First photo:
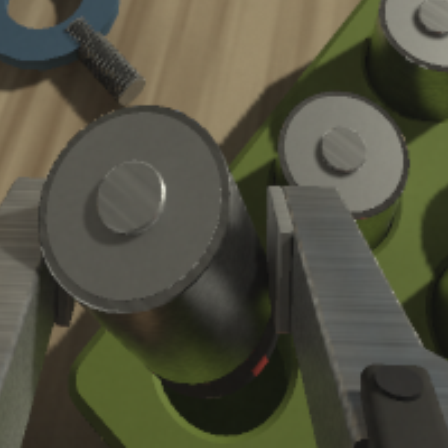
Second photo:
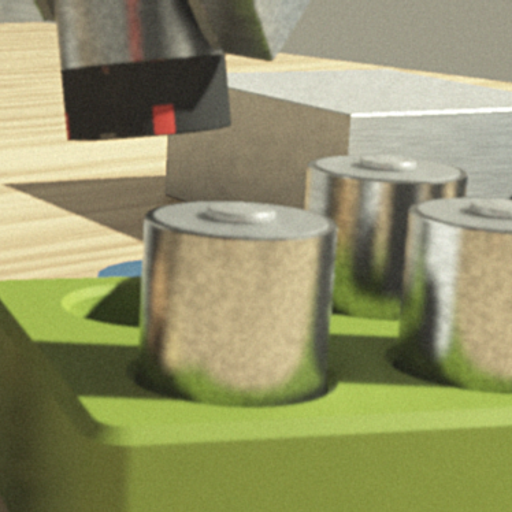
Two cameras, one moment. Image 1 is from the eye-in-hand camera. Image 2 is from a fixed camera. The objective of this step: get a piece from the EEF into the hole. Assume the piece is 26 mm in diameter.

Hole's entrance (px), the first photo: (223, 349)
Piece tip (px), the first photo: (206, 308)
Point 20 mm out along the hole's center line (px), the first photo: (222, 323)
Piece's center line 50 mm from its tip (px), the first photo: (132, 198)
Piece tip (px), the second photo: (149, 134)
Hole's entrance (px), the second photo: (152, 305)
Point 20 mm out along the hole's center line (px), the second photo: (158, 182)
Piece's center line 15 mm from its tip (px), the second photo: (140, 38)
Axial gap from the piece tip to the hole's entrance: 27.2 mm
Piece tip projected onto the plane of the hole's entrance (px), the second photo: (142, 301)
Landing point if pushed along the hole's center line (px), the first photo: (210, 345)
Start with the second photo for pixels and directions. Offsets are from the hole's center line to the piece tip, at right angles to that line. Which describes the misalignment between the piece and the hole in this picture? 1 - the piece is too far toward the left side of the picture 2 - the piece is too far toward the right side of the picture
1
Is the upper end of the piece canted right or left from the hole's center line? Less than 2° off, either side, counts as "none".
Left
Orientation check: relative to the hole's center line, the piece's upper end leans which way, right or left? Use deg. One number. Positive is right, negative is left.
-7
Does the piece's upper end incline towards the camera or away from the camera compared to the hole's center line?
Away
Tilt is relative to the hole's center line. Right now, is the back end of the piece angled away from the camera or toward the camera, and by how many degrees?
Away from the camera, 6 degrees
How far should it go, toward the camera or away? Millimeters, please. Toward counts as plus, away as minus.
+2.1 mm
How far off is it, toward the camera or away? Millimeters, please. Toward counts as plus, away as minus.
-2.1 mm
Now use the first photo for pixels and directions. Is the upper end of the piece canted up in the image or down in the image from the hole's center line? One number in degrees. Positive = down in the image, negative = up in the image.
-1
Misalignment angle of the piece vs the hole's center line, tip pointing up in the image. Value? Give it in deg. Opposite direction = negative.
-1
